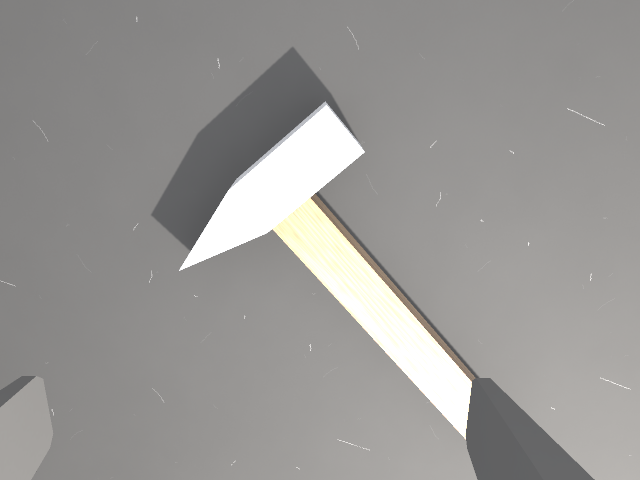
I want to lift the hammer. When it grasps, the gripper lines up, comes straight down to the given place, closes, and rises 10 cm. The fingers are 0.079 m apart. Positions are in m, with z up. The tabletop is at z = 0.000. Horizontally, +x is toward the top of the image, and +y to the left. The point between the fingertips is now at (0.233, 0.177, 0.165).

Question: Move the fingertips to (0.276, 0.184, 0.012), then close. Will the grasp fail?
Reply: Yes.

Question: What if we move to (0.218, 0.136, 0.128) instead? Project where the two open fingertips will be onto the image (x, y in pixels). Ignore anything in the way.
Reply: (279, 367) and (576, 368)
